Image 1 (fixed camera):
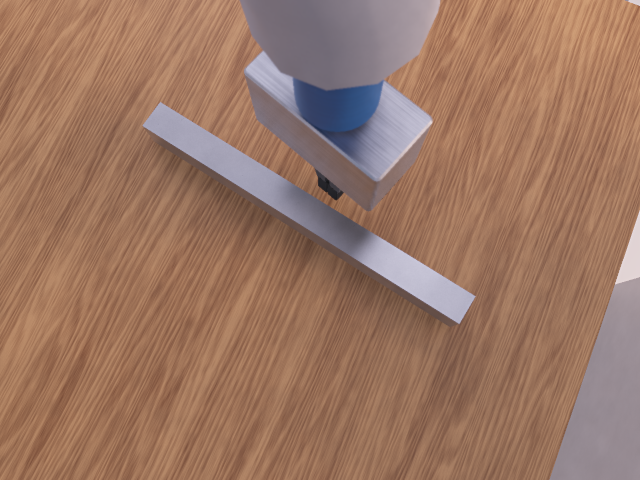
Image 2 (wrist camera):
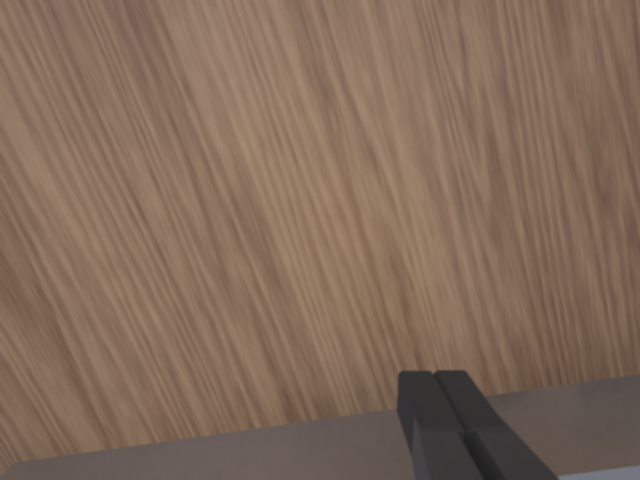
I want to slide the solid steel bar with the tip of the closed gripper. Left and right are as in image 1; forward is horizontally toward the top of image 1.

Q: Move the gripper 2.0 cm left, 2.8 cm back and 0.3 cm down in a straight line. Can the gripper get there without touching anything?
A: No
